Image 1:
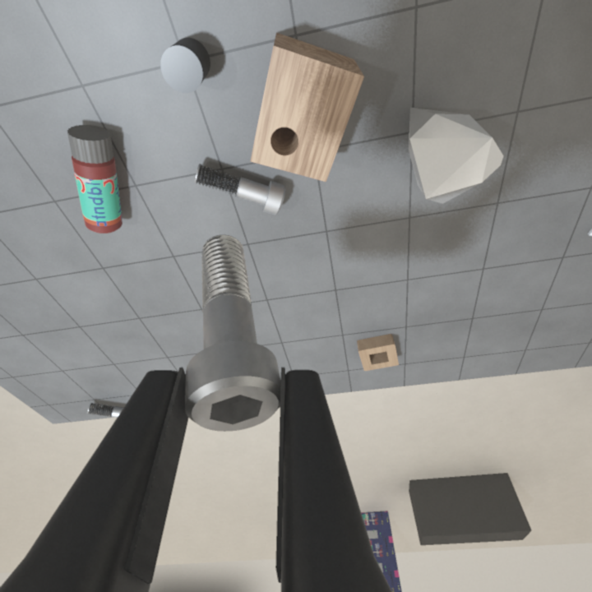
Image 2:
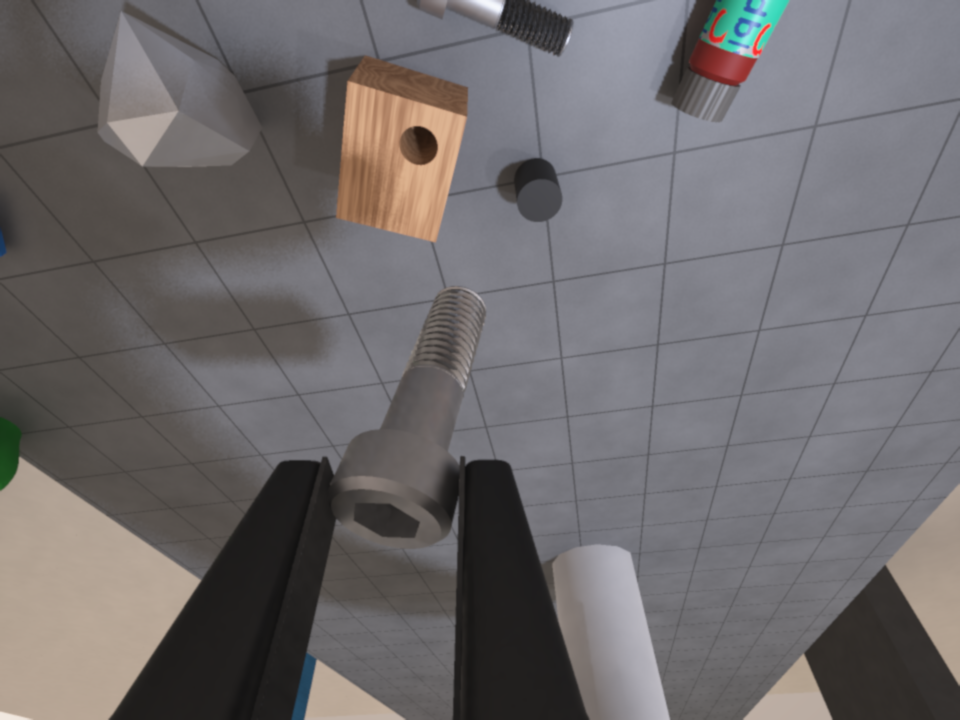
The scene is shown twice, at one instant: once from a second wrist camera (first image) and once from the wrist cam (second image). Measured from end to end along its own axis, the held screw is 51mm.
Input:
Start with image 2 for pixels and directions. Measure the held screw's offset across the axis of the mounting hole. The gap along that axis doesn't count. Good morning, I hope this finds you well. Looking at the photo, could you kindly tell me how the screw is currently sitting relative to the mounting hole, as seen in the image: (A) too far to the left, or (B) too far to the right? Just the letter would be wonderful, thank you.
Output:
B
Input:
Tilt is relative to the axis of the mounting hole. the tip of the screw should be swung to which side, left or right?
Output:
left
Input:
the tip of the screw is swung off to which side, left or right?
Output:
right
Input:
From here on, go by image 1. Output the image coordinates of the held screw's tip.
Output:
(222, 250)
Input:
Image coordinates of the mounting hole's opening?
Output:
(284, 141)
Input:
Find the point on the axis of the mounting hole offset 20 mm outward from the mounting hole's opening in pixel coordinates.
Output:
(283, 159)
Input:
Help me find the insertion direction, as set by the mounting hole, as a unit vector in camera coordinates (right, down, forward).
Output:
[-0.01, -0.69, 0.72]
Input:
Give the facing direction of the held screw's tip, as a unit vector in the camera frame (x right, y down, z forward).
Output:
[-0.19, -0.68, 0.71]
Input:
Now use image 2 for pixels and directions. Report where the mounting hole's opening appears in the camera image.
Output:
(418, 146)
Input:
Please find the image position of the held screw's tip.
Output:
(460, 307)
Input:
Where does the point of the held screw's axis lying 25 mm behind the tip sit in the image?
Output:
(431, 390)
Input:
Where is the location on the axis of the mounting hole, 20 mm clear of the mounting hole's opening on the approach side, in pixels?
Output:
(413, 169)
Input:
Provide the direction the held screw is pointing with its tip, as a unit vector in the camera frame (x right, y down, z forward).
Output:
[0.18, -0.68, 0.71]
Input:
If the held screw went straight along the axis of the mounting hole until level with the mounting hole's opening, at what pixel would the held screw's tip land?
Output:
(466, 151)
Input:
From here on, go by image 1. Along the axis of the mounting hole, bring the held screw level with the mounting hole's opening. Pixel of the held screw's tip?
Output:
(249, 137)
